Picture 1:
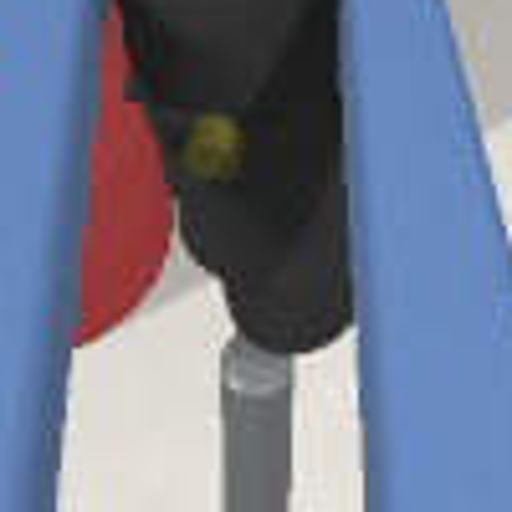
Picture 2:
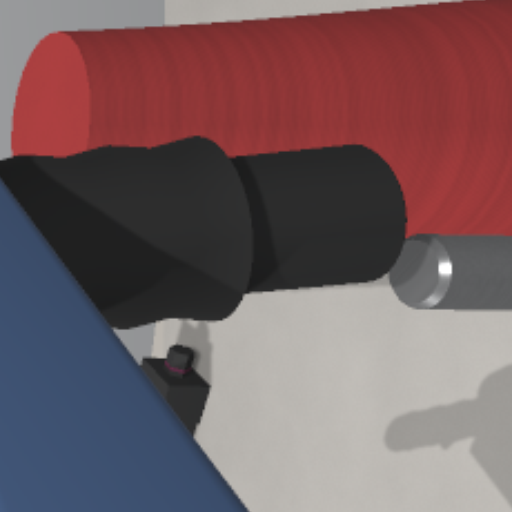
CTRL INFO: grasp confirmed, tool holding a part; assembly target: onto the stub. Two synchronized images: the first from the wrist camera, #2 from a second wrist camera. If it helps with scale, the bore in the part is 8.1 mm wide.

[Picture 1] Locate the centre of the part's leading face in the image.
[295, 293]
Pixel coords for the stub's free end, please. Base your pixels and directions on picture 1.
[257, 358]
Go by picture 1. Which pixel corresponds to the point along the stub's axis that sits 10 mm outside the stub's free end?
[257, 301]
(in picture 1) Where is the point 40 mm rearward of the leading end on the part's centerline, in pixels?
[234, 27]
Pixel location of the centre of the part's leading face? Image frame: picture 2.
[358, 213]
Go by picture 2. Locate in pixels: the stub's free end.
[413, 271]
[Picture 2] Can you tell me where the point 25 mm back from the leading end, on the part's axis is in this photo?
[103, 238]
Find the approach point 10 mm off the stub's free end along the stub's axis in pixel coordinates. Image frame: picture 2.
[313, 269]
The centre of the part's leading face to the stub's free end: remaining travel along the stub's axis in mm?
4.6 mm
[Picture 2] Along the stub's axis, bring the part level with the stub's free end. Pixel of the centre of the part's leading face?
[404, 213]
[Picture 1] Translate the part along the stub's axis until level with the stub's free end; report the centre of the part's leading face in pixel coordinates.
[295, 319]
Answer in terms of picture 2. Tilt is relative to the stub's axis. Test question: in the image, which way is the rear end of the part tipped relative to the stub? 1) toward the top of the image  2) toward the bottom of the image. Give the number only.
2
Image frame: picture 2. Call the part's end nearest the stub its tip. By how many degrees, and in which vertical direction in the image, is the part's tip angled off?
7° up
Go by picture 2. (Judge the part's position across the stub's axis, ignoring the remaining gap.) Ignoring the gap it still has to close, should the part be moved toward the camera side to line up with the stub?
Yes
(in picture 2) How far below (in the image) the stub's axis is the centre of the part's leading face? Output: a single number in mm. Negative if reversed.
-5.8
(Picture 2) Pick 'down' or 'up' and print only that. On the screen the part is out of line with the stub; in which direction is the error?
up
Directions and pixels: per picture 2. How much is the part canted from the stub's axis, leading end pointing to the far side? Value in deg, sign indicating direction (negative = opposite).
-5
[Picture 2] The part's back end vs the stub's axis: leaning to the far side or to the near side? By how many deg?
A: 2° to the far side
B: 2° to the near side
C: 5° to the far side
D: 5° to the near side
C
